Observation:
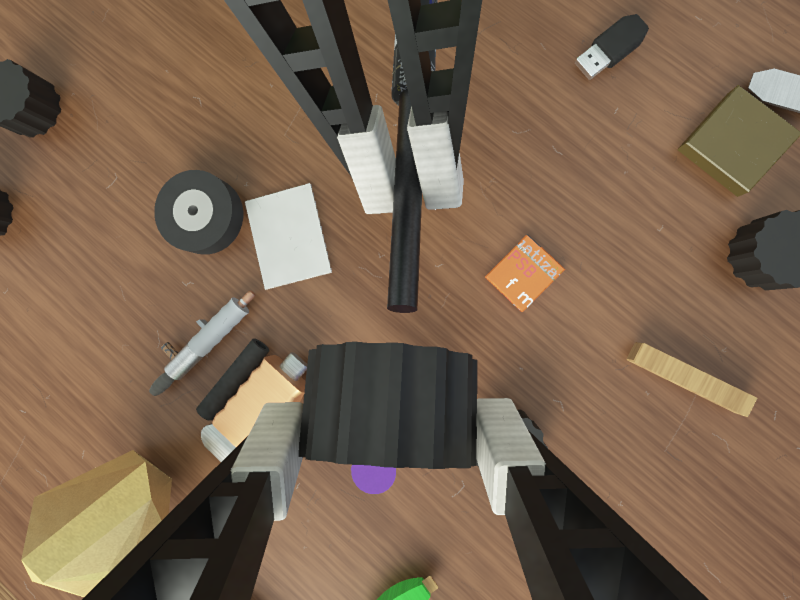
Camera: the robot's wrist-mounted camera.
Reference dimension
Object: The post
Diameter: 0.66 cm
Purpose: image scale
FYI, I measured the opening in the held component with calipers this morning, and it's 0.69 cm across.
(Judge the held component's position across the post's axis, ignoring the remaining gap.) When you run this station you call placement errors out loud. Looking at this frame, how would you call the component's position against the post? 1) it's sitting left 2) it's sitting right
1
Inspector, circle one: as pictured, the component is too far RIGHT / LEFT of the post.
Left
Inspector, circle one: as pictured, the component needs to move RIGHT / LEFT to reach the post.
Right
